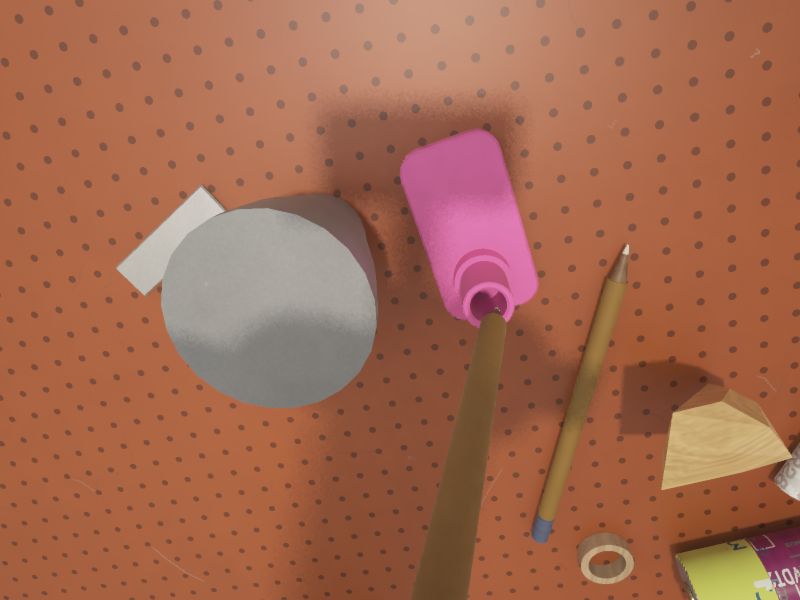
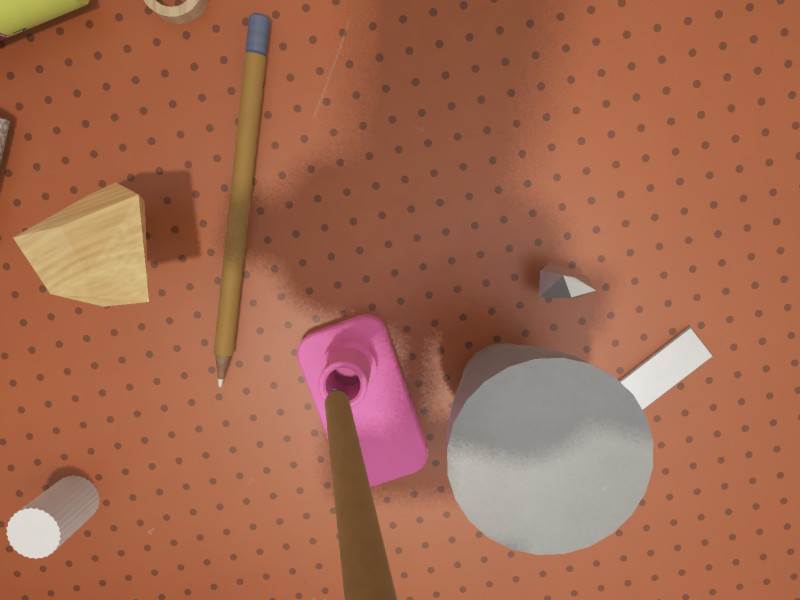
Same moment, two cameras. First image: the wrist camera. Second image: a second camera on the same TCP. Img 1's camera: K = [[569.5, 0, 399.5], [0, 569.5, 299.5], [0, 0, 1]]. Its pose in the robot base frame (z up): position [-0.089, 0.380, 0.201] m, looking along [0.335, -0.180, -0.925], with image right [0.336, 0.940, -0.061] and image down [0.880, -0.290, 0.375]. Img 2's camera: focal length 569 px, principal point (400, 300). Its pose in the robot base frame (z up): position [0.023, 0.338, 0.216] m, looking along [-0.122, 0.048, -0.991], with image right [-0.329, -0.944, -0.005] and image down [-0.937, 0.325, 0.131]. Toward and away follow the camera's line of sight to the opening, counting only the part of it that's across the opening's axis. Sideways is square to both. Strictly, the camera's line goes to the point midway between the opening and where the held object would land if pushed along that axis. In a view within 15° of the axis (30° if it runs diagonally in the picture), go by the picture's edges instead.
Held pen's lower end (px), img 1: (496, 307)
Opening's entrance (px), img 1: (488, 306)
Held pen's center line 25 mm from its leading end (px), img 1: (489, 342)
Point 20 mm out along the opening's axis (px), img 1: (494, 334)
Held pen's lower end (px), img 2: (334, 389)
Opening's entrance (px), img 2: (342, 385)
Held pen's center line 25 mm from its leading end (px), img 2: (339, 416)
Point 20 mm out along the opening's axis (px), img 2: (335, 405)
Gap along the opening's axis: 2.3 mm
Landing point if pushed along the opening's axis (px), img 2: (335, 387)
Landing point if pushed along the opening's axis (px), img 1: (496, 305)
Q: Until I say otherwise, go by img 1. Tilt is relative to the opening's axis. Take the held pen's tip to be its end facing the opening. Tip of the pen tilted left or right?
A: Right
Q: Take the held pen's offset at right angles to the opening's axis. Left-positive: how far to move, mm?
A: 2.3 mm
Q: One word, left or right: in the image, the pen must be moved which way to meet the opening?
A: left
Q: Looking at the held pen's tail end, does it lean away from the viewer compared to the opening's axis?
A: No
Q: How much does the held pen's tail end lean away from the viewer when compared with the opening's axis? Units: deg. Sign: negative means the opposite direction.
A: -3
